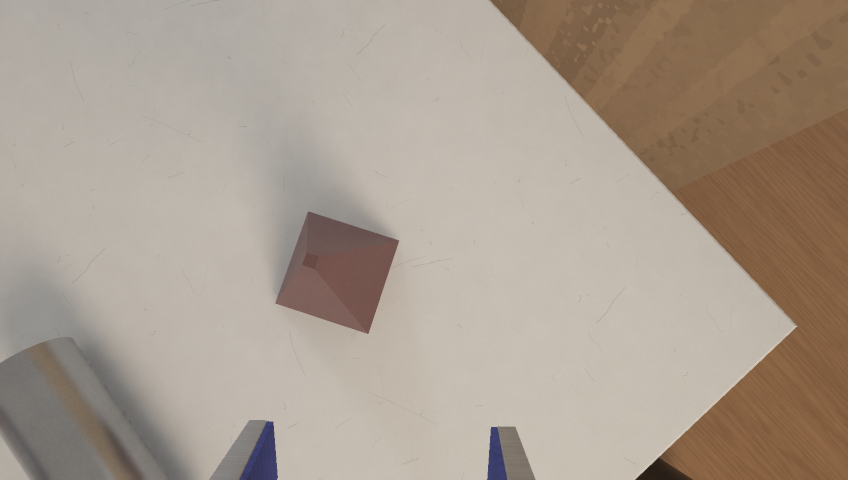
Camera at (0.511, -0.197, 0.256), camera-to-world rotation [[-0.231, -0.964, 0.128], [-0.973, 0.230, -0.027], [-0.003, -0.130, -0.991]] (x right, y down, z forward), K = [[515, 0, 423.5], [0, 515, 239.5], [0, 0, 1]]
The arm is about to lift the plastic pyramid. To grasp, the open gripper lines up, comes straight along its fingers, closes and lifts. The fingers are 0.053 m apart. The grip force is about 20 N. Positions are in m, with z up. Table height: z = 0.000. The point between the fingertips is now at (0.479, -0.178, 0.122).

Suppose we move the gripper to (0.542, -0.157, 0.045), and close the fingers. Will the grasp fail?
No.
